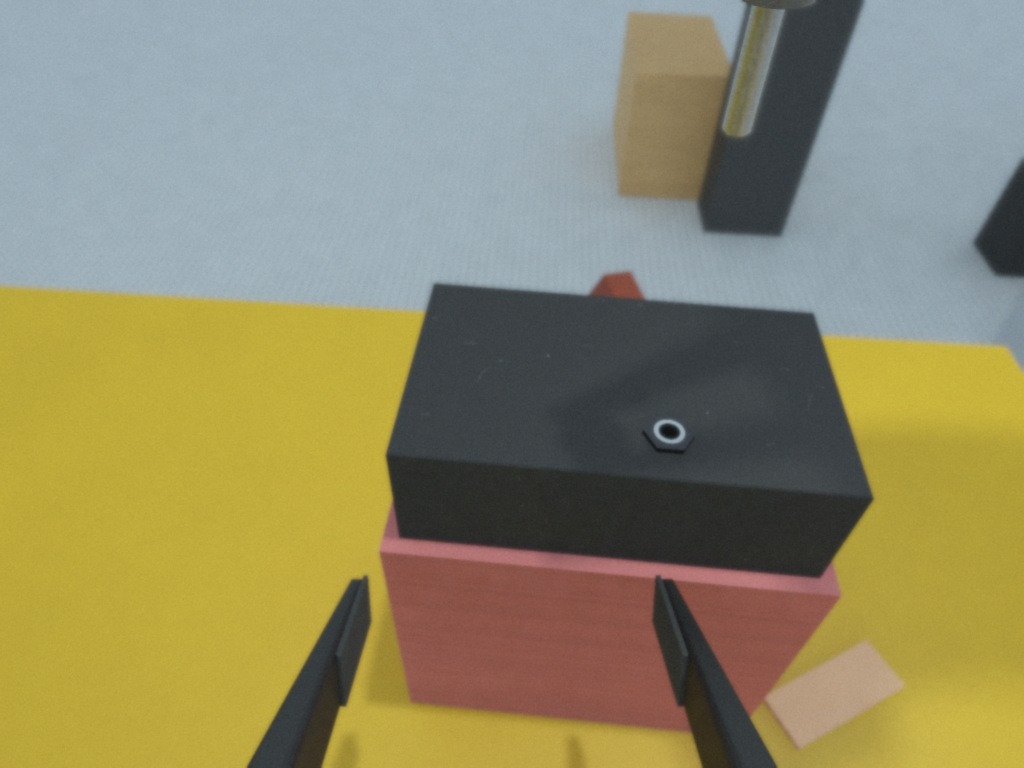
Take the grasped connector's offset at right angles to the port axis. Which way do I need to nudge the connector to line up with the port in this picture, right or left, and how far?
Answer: Right, 2.5 mm
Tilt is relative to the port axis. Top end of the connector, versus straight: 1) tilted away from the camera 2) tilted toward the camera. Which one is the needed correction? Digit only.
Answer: 1
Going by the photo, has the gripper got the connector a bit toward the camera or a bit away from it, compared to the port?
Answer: A bit toward the camera, 1.2 mm.
